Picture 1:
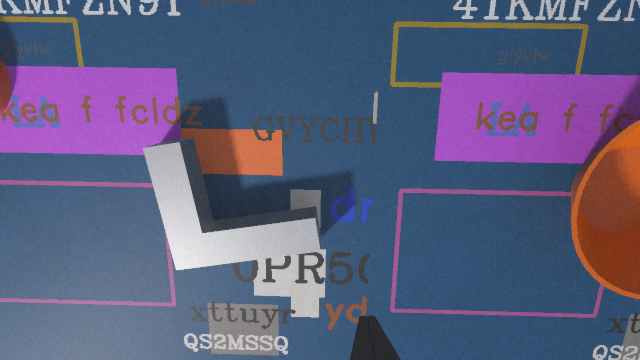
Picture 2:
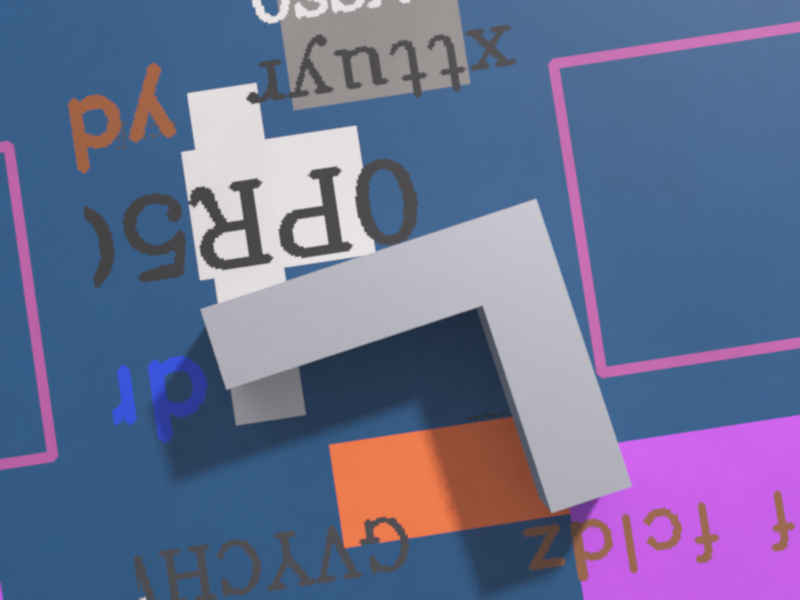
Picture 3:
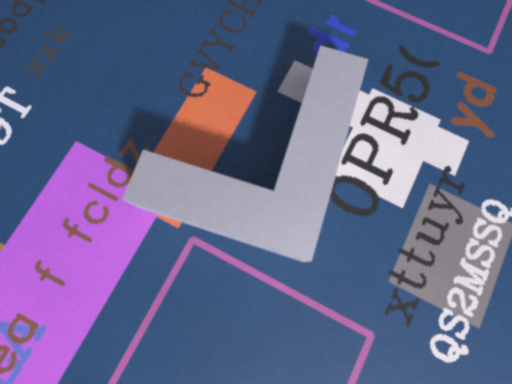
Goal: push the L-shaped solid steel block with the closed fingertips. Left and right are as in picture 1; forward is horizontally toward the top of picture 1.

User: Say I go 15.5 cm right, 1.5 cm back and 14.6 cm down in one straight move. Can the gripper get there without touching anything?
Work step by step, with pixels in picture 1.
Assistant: Path of the gripper's tip: [366, 320] to [566, 211]
Height above the table: 18.1 cm to 3.6 cm
After 20.4 cm, a finger hits the bowl at [573, 212].
Answer: No.
